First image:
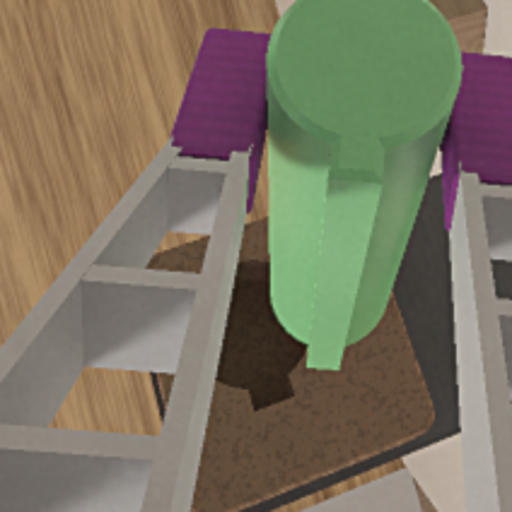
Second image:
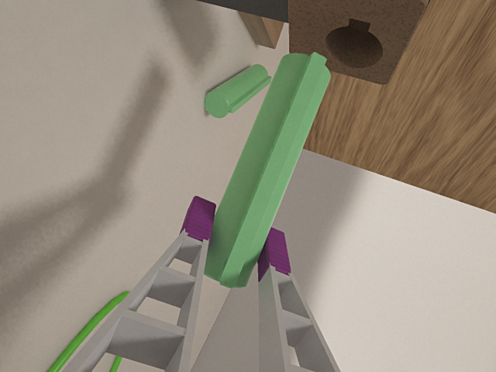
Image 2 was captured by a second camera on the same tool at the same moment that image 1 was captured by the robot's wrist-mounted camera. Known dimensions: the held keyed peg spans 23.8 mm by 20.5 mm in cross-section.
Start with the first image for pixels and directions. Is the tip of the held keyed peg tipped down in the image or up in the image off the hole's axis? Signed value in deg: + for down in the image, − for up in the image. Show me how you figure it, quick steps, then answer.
Tip at [329, 288]
50 mm back along its center line: [346, 180]
If it were straight, that would be at [355, 210]
The difference has a component of 29.6 px up in the image
At about 7.46 px/mm, that's 29.6 / 7.46 = 4.0 mm
Its back end leans asin(4.0 / 50) = 5° that way, so its tip points down in the image
Answer: 5
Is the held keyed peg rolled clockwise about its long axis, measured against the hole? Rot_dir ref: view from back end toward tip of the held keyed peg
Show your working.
Across its tip, its midline runs from [276, 283] to [382, 292]
Matched to the hole, that would run from [278, 306] to [379, 270]
So it's rolled about 24° clockwise
Answer: Yes
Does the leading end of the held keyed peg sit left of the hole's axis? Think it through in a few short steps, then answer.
Tip at [329, 288], hole at [250, 322]
Gap along the axis ≈ 14.5 mm
Pushed straight in, it lands at [324, 303]
Its miss has a component of 72.7 px right
Scale that way ≈ 5.44 px/mm
Offset = 72.7 / 5.44 = 13.4 mm
Answer: No
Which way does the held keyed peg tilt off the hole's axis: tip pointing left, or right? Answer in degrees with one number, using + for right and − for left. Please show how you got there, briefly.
Tip at [329, 288]
50 mm back along its center line: [346, 180]
If it were straight, that would be at [355, 210]
The difference has a component of 9.3 px left
At about 7.58 px/mm, that's 9.3 / 7.58 = 1.2 mm
Its back end leans asin(1.2 / 50) = 1° that way, so its tip points right
Answer: 1
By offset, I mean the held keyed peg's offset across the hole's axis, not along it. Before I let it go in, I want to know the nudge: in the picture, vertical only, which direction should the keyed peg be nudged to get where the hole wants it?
Down
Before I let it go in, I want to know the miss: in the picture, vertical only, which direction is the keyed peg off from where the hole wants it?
Up
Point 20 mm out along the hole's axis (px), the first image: [250, 301]
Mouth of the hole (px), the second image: [352, 48]
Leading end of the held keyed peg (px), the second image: [305, 68]
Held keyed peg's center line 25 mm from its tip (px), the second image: [281, 126]
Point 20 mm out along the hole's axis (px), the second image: [335, 92]
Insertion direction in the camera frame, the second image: [0.39, -0.90, 0.19]
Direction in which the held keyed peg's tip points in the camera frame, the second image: [0.38, -0.92, 0.11]
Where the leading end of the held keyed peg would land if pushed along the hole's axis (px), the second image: [318, 37]
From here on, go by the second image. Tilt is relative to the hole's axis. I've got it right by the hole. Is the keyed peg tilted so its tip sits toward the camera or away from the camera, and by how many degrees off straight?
Tip toward the camera, 5°
